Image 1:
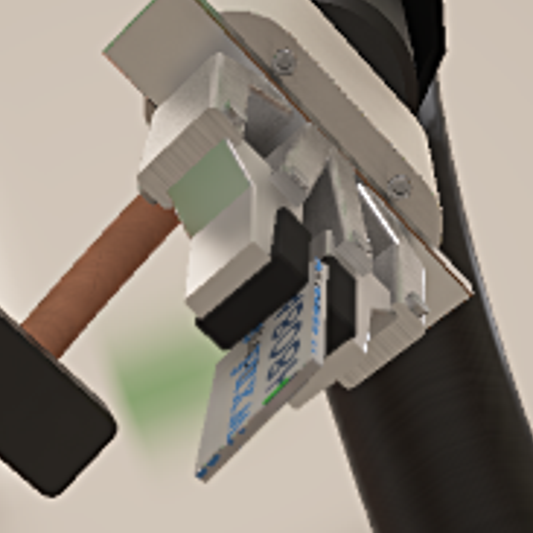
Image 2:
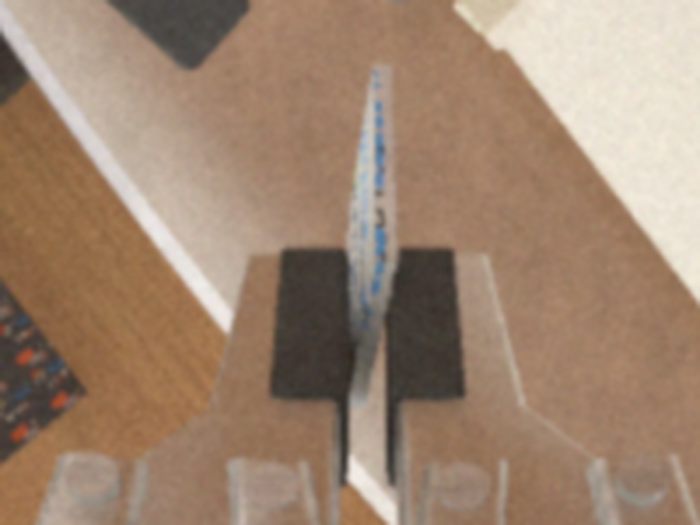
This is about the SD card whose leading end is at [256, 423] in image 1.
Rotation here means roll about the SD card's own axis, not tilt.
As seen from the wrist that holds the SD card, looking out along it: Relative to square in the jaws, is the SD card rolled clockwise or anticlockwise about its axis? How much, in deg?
7° clockwise
